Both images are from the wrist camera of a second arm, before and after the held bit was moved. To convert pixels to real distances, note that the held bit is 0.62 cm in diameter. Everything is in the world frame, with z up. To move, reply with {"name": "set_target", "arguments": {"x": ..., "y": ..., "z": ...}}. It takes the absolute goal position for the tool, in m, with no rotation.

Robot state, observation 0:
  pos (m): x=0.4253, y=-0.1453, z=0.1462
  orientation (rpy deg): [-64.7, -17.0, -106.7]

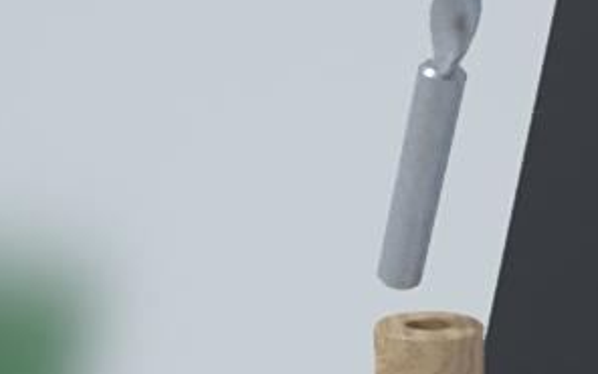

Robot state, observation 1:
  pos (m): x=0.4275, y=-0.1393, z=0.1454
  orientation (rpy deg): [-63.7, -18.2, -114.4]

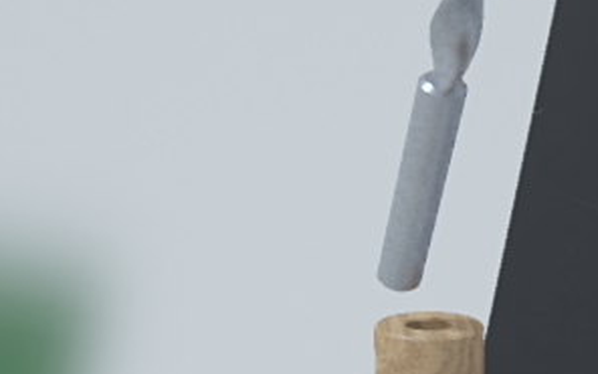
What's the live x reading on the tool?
0.4275
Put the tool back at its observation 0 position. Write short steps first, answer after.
Now at x=0.4275, y=-0.1393, z=0.1454
Move by x=-0.0022, y=-0.0060, z=0.0008
x: 0.4275 - 0.0022 = 0.4253
y: -0.1393 - 0.0060 = -0.1453
z: 0.1454 + 0.0008 = 0.1462
So: {"name": "set_target", "arguments": {"x": 0.4253, "y": -0.1453, "z": 0.1462}}
